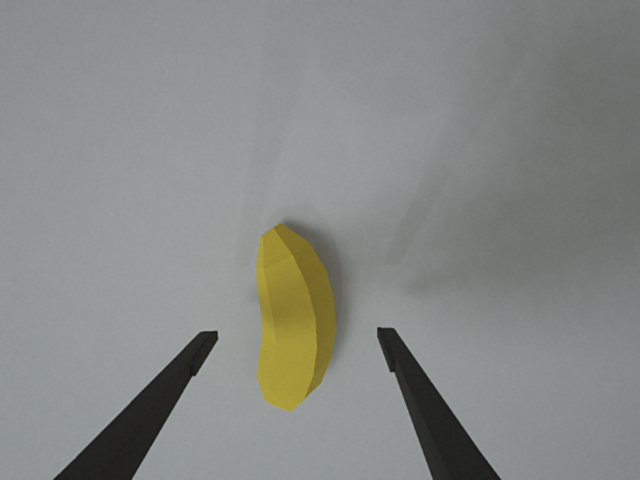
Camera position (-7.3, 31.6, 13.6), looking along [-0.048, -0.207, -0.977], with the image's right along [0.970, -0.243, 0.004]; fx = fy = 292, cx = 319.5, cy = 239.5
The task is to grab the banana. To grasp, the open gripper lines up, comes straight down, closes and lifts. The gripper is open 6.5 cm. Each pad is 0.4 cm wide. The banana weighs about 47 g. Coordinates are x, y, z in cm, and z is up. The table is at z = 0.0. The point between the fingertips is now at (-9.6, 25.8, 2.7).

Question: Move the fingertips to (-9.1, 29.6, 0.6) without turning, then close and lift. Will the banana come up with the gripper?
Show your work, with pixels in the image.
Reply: Open fingertips: (219, 233) and (362, 230)
Their height above the table: 0.6 cm
Way in: clear.
The fingers overlap it by 1.0 cm from their tips.
They only catch its edge, so the first finger pushes it aside.
Answer: No.
